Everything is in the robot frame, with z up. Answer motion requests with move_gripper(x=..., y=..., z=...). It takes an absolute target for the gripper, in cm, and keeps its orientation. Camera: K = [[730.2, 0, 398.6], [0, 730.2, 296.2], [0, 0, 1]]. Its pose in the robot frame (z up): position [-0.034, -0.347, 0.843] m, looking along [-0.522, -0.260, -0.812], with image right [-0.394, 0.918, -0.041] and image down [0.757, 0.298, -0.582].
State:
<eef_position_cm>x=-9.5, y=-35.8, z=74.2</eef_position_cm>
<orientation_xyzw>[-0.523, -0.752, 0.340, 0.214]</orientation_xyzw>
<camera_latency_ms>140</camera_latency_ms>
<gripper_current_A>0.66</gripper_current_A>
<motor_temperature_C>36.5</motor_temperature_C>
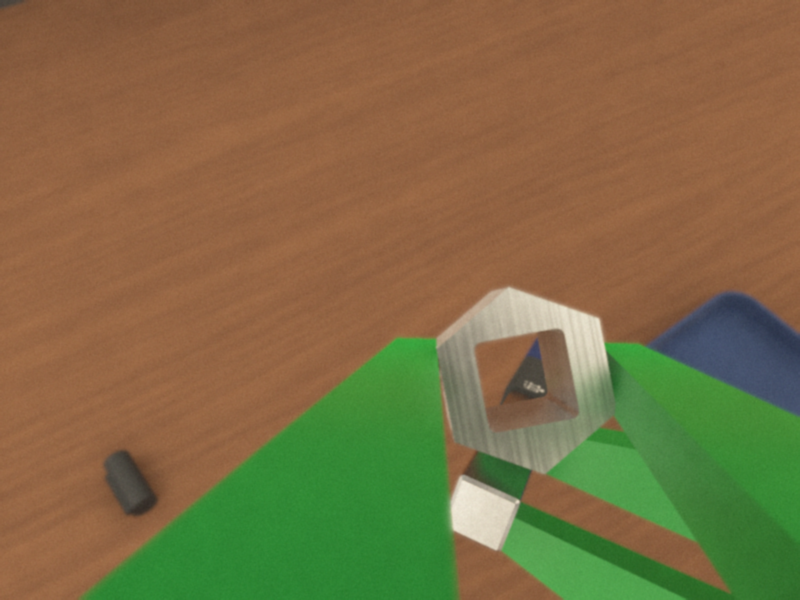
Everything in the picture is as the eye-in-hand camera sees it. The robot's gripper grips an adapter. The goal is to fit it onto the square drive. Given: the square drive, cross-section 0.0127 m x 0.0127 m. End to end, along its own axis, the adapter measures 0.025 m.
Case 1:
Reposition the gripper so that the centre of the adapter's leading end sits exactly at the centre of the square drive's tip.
move_gripper(x=-7.8, y=-35.5, z=71.2)
